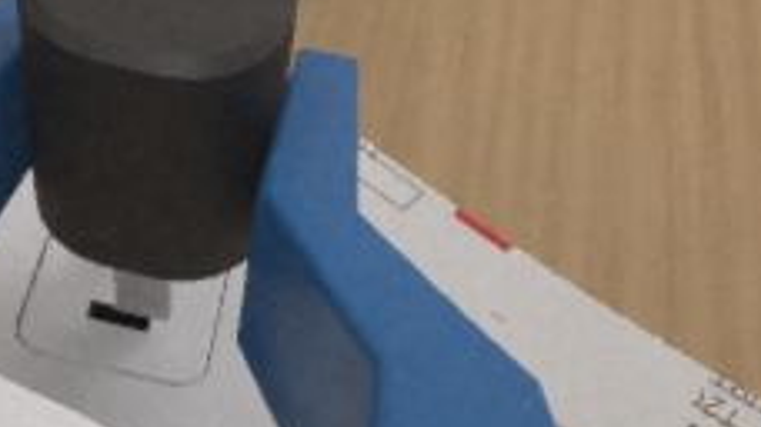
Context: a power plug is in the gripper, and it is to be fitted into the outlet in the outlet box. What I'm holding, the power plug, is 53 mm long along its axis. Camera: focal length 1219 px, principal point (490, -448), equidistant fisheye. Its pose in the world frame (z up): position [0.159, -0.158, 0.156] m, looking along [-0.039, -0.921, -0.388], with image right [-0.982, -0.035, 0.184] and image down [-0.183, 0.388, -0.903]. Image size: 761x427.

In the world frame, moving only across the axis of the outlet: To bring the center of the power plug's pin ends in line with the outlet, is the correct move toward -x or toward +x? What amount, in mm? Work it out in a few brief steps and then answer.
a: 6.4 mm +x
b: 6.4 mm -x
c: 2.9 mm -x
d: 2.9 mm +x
Move to the right ≈ -2.9 mm, along [-0.97, -0.25, 0.00]
Move away from the viewer ≈ 0.4 mm, along [0.25, -0.97, 0.00]
x: -2.9 × -0.97 + 0.4 × 0.25 = 2.9 mm
Answer: d
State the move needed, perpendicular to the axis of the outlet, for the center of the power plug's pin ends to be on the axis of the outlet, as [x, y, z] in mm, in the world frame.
[2.9, 0.3, 0.0]
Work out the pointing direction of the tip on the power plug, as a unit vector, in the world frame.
[0.00, 0.00, -1.00]
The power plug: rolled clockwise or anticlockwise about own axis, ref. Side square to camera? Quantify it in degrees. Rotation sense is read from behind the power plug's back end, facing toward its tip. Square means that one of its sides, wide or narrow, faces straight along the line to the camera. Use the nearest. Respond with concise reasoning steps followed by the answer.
Across its tip, its midline runs from (129, 264) to (181, 276)
Square to the camera, that would run from (129, 269) to (181, 271)
So it's rolled about 13° clockwise
Answer: 13° clockwise
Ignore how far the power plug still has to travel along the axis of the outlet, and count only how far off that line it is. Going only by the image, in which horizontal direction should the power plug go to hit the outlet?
Leftward
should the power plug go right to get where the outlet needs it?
no
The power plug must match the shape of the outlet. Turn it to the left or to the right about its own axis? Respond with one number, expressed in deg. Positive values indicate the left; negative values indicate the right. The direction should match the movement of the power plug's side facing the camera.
0
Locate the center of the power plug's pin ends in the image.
(155, 270)
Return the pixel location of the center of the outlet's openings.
(131, 274)
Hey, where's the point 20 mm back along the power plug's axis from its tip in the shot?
(155, 177)
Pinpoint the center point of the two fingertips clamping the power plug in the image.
(170, 96)
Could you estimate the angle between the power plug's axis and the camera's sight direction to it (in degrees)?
32
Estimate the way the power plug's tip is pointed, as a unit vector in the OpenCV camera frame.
[-0.19, 0.90, 0.39]
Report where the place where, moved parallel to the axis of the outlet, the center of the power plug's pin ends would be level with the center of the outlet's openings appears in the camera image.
(155, 277)
